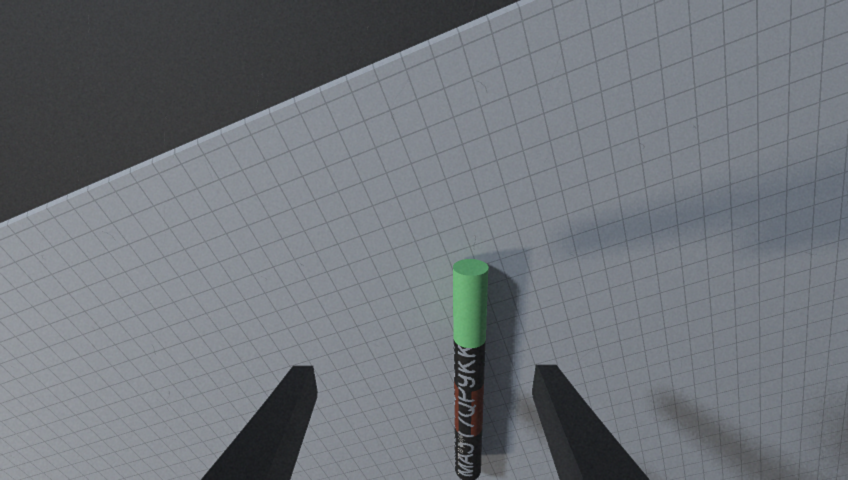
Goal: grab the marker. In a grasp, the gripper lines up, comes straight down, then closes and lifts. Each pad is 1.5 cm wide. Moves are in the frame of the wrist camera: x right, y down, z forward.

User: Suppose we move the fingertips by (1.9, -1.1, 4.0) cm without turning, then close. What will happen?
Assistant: The fingers miss it, and close on air.

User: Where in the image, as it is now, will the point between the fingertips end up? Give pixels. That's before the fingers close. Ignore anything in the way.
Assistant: (466, 320)
